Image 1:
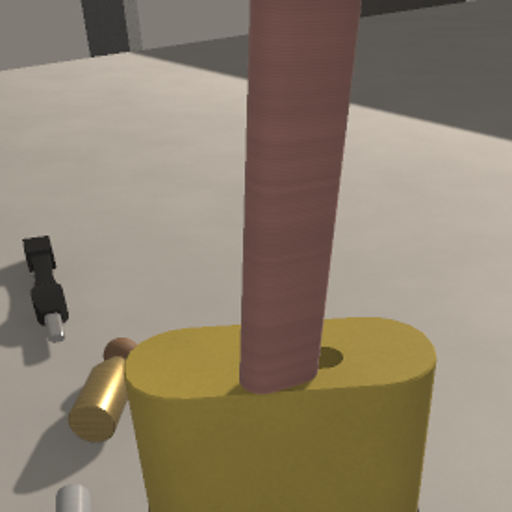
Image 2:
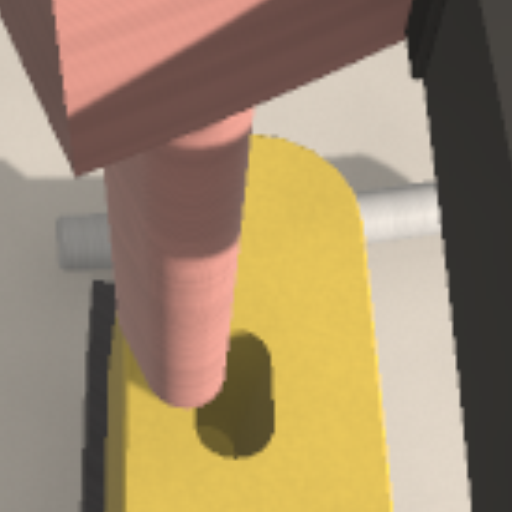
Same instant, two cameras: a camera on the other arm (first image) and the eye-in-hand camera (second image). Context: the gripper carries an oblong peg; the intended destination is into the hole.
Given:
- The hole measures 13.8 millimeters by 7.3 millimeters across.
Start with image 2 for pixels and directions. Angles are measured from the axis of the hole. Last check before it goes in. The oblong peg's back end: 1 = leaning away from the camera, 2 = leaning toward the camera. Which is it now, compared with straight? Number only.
2

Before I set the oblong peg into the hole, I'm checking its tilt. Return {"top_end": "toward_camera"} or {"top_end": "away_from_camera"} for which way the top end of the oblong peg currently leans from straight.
{"top_end": "toward_camera"}

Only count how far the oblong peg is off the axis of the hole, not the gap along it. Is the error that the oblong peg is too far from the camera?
Yes

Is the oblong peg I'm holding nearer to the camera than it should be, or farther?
It's farther than it should be.

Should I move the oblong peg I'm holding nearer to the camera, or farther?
I should move it nearer.

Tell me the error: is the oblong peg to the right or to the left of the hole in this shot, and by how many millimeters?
To the left, 6.8 millimeters

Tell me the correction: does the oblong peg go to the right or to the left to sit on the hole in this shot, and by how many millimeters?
To the right, 6.8 millimeters

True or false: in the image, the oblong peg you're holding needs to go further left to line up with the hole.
False

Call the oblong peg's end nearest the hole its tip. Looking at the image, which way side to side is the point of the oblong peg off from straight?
Right

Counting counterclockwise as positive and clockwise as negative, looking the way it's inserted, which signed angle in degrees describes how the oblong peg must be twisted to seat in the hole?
-25°

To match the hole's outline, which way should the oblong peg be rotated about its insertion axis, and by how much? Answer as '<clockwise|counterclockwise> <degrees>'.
clockwise 25
